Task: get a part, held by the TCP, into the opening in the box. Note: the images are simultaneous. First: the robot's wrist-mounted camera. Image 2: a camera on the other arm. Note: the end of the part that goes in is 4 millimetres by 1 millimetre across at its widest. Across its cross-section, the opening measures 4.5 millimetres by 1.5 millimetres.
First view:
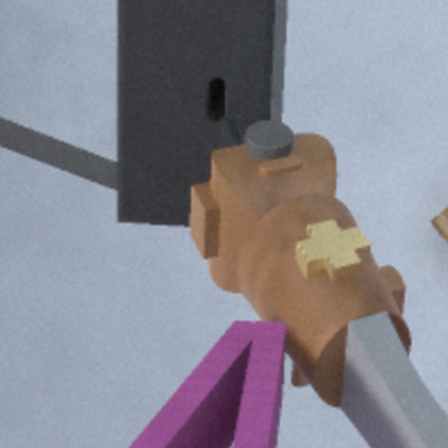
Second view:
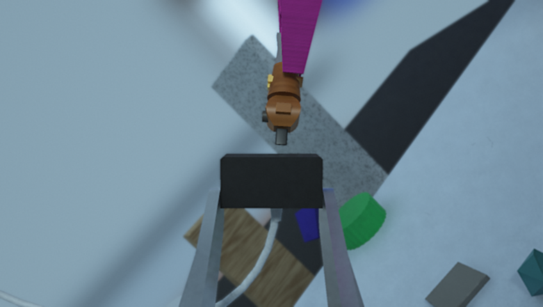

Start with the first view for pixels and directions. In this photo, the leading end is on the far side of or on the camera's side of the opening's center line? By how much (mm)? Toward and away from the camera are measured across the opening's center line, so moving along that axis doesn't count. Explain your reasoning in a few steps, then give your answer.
The first view: leading end at (224, 135), opening at (216, 101)
The second view: leading end at (281, 144), opening at (276, 154)
Let g be the gap along the axis, d the offset away from the first view's camera, and s the offset to the right in the first view
s ≈ 1.5 mm
In the first view it looks 2.8 mm out along the axis: 0.52 g + 0.86 d - 0.01 s = 2.8
In the second view it looks 3.3 mm out along the axis: 1.0 g - 0.02 d + 0.09 s = 3.3
Solving: g = 3.2 mm, d = 1.3 mm
So: far side, 1.3 mm
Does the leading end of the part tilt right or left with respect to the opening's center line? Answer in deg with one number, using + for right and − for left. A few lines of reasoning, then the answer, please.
Leading end at (224, 135)
30 mm back along its center line: (364, 362)
If it were straight, that would be at (167, 360)
The difference has a component of 193.4 px right
At about 13.84 px/mm, that's 193.4 / 13.84 = 14.0 mm
Its rear end leans asin(14.0 / 30) = 28° that way, so its leading end points left
So: -28
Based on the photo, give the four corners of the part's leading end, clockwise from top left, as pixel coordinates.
(220, 118), (230, 116), (229, 152), (218, 154)
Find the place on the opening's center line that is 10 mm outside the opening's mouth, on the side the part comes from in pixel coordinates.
(200, 160)
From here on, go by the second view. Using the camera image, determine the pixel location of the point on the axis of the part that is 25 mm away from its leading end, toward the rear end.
(285, 79)
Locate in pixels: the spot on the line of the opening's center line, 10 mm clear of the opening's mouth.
(276, 124)
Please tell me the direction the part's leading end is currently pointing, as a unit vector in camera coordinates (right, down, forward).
[-0.06, 0.92, -0.38]
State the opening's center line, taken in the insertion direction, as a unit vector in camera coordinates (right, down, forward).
[0.00, 1.00, 0.09]
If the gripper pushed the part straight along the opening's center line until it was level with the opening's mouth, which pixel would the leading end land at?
(281, 154)
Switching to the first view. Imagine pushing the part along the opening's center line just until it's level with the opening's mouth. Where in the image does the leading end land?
(229, 117)
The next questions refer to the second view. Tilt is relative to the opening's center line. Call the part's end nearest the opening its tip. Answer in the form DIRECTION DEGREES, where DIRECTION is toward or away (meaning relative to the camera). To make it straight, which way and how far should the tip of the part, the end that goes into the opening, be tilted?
away 28
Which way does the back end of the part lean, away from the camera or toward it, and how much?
Away from the camera, 28 degrees.
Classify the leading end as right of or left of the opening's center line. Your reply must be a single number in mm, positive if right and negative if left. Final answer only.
1.6
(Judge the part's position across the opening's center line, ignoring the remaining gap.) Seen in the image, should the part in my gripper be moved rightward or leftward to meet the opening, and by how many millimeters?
Leftward, 1.6 mm
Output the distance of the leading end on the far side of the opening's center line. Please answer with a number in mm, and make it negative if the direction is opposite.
1.2
